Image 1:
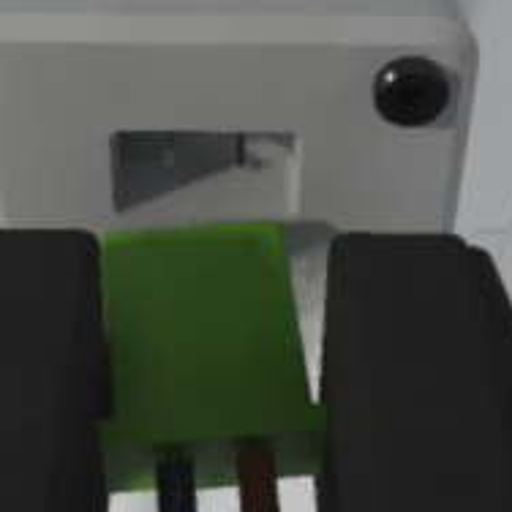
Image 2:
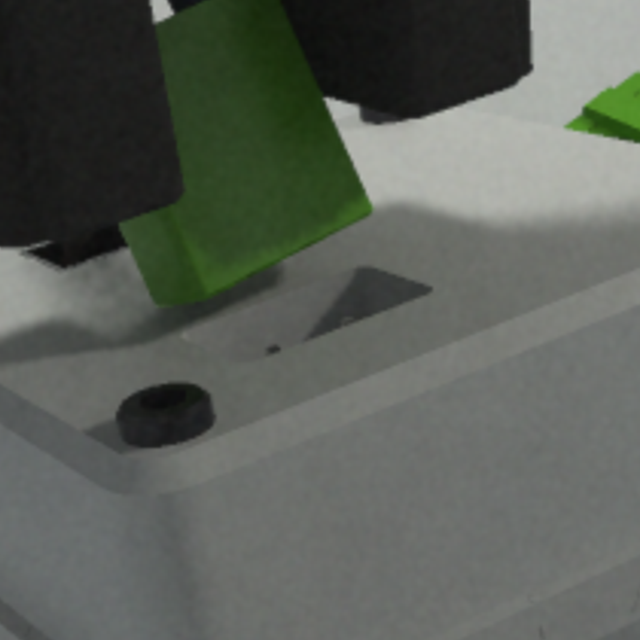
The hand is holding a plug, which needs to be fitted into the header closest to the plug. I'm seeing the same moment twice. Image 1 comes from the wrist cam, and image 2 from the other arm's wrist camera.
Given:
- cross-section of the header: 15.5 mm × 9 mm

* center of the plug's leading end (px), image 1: x=190, y=250
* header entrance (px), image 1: x=205, y=174
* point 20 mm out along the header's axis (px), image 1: x=202, y=361
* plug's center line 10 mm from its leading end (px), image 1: x=203, y=360
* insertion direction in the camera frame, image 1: [0.03, -0.56, 0.83]
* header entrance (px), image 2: x=306, y=312
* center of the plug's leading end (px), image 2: x=265, y=260
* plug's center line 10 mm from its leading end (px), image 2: x=206, y=130
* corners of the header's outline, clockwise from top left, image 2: x=175, y=334, x=364, y=264, x=440, y=289, x=243, y=365
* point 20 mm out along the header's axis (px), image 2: x=253, y=24
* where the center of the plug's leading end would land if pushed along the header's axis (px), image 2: x=270, y=287
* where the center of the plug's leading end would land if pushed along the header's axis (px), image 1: x=191, y=234
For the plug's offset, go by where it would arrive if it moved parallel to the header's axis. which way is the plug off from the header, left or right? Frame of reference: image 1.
left
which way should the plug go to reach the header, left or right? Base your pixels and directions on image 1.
right
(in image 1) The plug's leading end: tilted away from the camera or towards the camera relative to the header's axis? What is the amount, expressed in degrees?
16° towards
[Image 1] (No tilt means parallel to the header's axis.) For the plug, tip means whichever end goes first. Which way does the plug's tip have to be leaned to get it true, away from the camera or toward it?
Away
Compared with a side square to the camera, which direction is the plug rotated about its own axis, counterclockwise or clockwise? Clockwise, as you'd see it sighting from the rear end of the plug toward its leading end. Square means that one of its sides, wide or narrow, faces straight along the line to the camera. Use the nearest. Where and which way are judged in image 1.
clockwise
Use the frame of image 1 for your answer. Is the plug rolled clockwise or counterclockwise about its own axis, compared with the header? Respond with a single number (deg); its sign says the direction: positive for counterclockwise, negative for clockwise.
0
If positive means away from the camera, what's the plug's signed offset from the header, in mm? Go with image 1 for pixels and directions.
+7 mm
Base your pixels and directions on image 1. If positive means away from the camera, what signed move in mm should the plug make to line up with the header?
-7 mm
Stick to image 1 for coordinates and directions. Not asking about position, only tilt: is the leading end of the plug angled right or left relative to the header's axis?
left
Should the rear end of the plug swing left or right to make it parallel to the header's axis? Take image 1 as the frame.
left
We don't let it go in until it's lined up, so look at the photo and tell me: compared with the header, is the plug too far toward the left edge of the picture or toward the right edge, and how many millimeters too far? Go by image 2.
Toward the left edge, 2 mm
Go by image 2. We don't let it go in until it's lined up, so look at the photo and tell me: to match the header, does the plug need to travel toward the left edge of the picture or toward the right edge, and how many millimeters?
Toward the right edge, 2 mm
